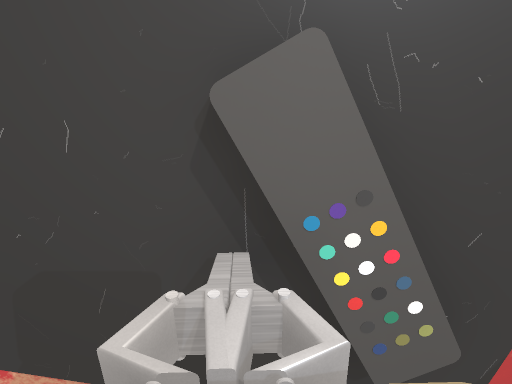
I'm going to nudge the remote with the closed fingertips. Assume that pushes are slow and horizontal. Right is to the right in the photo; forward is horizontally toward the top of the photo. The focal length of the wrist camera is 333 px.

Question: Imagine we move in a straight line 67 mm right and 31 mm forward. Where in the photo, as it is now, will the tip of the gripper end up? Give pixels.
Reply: (386, 212)

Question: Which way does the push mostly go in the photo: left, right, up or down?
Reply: right

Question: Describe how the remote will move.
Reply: It slides, and turns clockwise by about 30° (seen from above).

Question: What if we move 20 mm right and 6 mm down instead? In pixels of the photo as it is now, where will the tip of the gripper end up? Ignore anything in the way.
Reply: (275, 265)

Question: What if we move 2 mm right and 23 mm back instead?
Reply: (239, 313)

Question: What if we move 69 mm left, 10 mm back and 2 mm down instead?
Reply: (90, 289)

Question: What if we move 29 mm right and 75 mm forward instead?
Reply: (304, 108)
